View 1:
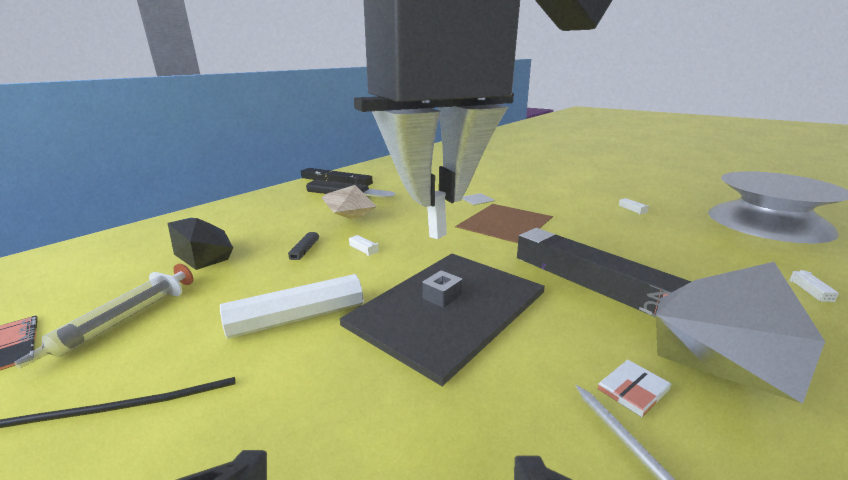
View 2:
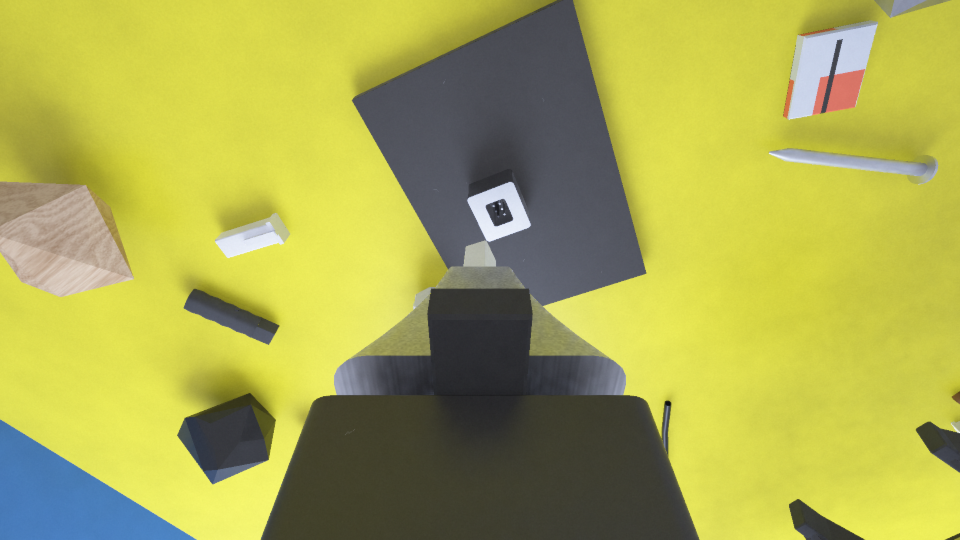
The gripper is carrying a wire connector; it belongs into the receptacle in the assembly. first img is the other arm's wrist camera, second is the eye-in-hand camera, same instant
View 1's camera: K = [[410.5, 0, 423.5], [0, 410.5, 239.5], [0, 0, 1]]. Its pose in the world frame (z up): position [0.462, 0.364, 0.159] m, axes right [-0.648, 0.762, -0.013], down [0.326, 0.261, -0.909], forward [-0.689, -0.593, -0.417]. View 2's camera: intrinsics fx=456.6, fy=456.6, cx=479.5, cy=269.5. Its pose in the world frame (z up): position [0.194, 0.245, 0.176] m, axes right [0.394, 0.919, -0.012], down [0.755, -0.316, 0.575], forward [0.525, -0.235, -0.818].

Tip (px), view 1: (438, 235)
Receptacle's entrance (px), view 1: (442, 280)
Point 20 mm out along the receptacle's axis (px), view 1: (442, 253)
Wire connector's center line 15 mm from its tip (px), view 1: (436, 214)
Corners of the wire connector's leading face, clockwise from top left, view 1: (429, 237), (438, 232), (447, 234), (437, 239)
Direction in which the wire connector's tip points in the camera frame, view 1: [0.07, 0.91, 0.41]
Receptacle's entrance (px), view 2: (499, 212)
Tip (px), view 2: (481, 254)
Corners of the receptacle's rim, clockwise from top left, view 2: (484, 205), (504, 197), (514, 220), (494, 227)
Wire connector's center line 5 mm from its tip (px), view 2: (480, 263)
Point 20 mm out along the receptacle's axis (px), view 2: (500, 239)
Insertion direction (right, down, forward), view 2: [0.01, -0.57, 0.82]
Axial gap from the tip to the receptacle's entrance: 30.1 mm
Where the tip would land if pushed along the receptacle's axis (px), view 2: (481, 211)
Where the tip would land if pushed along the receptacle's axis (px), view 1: (438, 275)

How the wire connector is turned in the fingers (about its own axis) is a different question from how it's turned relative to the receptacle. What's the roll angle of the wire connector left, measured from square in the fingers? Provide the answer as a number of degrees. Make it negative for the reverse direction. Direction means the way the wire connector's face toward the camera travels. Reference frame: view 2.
22.0

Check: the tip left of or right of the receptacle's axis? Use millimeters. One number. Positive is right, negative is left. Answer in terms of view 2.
-6.8

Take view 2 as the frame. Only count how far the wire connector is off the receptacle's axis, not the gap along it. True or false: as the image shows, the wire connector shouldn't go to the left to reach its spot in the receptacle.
True

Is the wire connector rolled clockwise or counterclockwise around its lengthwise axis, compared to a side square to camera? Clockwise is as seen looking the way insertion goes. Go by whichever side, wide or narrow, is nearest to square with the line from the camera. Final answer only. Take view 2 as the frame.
Counterclockwise

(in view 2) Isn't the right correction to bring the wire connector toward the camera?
No

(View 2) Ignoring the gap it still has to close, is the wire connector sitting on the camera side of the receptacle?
Yes
